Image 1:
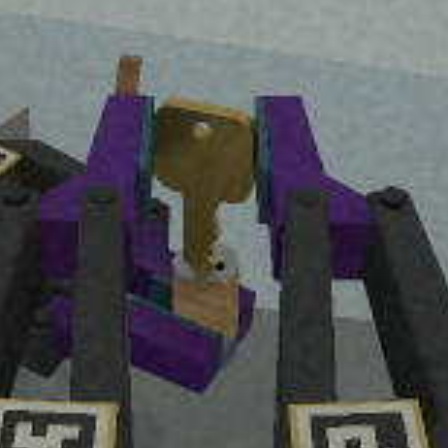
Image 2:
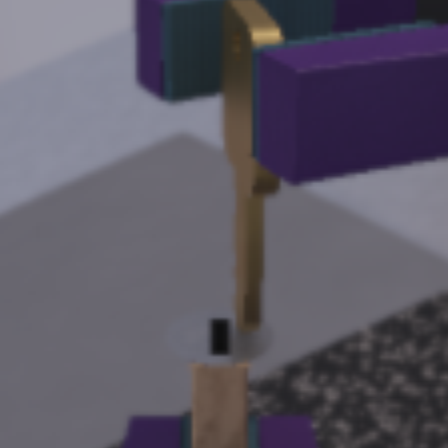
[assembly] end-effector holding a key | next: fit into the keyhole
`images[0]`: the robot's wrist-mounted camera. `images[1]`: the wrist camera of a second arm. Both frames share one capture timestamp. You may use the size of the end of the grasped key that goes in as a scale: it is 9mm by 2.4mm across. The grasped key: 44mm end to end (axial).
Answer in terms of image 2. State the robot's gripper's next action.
Turn the key 10.3° clockwise, as seen from its rear end. Shift the key 0.0036 m left and 0.0013 m to the near side. Then guide it straight in.

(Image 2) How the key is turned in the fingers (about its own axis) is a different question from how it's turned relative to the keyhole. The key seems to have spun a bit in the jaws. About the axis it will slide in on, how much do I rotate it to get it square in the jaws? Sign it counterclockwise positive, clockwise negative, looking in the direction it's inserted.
18.9°

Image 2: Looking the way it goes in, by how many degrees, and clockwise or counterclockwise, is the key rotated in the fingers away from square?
It's rotated 18.9° clockwise away from square.
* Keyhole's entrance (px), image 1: [206, 261]
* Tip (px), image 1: [203, 270]
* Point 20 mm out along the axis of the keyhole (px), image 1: [206, 193]
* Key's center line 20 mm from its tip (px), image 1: [204, 202]
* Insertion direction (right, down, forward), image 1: [-0.02, 0.87, 0.49]
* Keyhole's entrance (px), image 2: [219, 336]
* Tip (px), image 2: [246, 327]
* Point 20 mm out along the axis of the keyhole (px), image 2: [219, 201]
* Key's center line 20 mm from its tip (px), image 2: [248, 192]
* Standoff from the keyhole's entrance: 0.0006 m
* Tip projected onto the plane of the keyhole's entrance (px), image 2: [246, 331]
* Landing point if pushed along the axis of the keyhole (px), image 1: [203, 272]
